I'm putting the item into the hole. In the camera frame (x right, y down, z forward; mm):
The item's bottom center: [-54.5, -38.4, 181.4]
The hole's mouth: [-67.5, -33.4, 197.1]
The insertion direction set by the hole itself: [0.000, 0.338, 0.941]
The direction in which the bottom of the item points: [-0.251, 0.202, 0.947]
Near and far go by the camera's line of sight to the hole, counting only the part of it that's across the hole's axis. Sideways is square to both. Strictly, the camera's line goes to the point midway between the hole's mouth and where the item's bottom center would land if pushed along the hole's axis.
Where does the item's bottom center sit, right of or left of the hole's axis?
Right
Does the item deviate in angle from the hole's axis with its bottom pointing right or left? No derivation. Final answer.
Left
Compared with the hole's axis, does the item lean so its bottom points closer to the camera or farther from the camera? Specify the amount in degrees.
14° farther
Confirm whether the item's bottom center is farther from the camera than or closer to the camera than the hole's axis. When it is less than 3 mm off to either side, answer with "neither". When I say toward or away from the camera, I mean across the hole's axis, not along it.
Closer
